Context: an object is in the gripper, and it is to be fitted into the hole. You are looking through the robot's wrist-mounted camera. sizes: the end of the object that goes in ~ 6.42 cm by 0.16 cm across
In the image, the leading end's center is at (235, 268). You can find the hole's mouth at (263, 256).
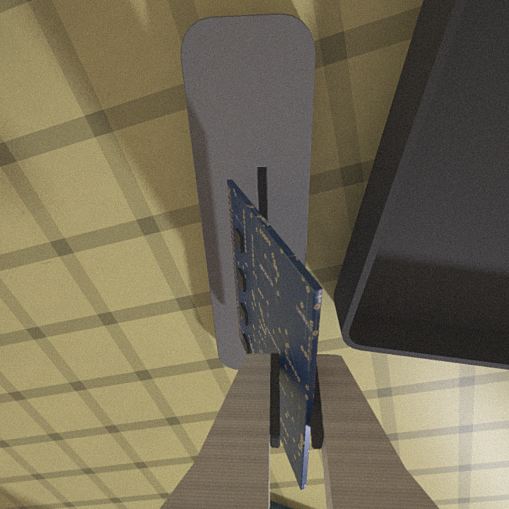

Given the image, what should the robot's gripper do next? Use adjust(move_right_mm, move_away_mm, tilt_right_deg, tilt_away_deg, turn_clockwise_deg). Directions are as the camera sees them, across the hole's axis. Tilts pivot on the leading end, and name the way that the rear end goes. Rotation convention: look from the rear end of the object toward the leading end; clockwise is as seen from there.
adjust(9.3, -2.1, -21, 2, 0)
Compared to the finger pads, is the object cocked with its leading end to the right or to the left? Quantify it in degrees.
Left, 21°
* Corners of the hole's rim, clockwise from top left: (256, 167), (265, 167), (269, 324), (261, 324)
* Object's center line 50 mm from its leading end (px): (293, 380)
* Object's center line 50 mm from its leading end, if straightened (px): (213, 389)
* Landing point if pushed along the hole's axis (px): (237, 258)
